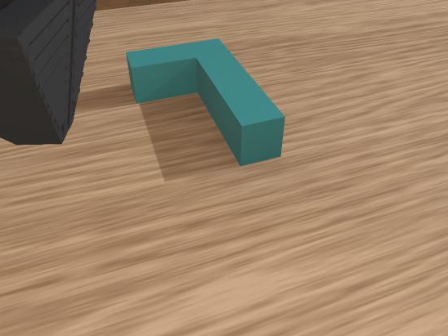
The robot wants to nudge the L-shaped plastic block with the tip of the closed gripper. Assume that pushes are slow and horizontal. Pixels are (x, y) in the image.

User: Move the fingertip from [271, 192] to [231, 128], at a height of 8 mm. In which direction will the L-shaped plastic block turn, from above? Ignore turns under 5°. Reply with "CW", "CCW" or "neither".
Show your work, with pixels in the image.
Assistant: In the image, it goes mostly up.
The center of mass is at [207, 86]. Projected to the push's height, it's at [207, 91].
The push's line passes through the center of mass.
Pushing up, through the center of mass, slides it with almost no turn.
Answer: neither
